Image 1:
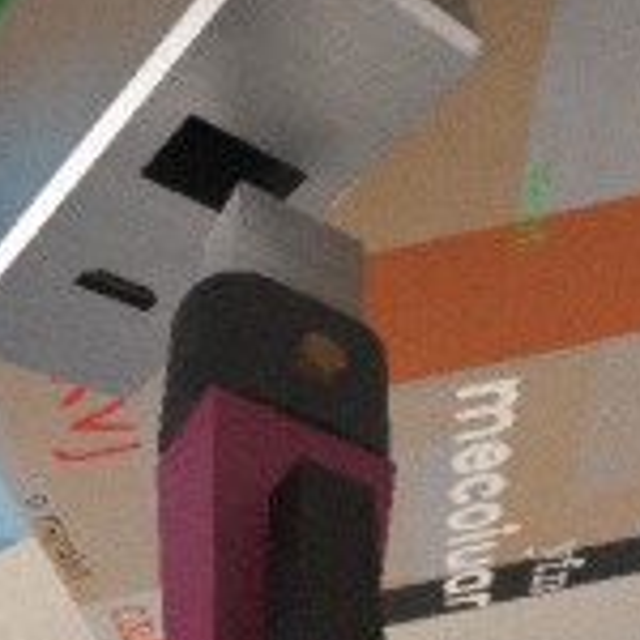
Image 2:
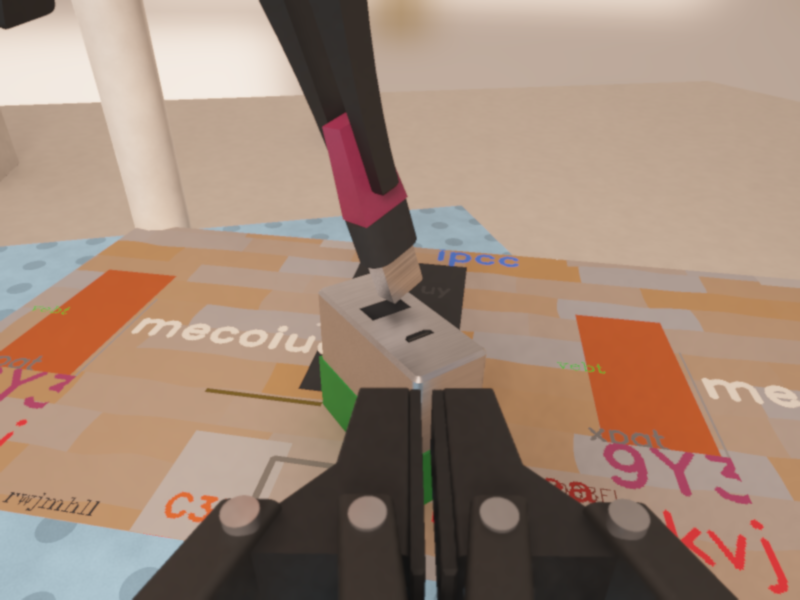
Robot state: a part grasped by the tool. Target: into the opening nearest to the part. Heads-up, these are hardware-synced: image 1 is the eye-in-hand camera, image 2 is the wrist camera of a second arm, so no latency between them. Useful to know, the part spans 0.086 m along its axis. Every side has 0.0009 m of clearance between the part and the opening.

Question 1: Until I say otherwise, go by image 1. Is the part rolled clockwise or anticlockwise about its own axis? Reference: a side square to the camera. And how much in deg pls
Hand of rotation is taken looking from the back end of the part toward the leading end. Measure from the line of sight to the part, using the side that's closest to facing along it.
27.6° clockwise
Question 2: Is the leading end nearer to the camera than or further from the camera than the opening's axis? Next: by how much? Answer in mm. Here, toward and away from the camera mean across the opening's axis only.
6.7 mm further
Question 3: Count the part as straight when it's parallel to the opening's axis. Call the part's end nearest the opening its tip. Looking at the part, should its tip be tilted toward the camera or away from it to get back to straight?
toward
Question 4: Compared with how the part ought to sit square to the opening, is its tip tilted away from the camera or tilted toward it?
Away from the camera
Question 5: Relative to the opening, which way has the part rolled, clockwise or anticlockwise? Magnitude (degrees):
10.6° anticlockwise
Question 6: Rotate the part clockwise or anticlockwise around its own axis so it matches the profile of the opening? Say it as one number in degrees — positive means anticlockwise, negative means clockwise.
-10.6
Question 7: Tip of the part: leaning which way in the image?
Right
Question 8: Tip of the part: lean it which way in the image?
Left
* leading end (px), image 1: [284, 237]
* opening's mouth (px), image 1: [225, 175]
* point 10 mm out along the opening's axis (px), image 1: [237, 228]
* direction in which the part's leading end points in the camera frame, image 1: [0.03, -0.80, 0.59]
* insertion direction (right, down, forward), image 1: [-0.18, -0.90, 0.40]
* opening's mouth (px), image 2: [385, 308]
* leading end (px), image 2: [400, 288]
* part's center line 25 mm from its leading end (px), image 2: [387, 246]
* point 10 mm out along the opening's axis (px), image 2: [385, 290]
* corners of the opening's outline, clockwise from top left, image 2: [358, 308], [397, 296], [411, 307], [372, 320]
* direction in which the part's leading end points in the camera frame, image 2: [0.24, 0.75, 0.62]
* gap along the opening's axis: 7.9 mm
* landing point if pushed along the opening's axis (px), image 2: [400, 302]
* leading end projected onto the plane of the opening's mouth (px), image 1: [274, 197]
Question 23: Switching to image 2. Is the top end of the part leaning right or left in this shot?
Left.
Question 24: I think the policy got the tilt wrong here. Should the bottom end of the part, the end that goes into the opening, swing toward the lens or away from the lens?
toward
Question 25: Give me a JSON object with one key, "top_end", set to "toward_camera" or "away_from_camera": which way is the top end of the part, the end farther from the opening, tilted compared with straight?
{"top_end": "toward_camera"}
